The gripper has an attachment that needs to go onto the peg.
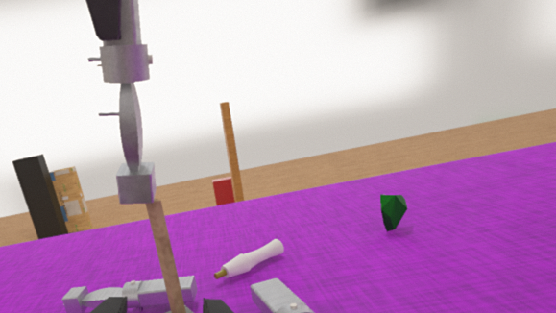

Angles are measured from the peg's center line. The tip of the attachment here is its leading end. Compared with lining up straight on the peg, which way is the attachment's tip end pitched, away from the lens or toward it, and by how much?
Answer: Away from the lens, 9°
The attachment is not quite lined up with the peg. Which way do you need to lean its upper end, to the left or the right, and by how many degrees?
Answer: To the left, 8°
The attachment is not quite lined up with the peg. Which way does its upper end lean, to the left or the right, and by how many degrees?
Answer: To the right, 8°
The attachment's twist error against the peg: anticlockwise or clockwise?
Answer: The twist error is clockwise.
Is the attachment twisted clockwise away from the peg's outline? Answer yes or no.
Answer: Yes
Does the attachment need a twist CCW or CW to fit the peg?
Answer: It needs a 26° twist CCW.
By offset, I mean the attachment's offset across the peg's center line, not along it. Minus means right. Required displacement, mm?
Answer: -4.4 mm
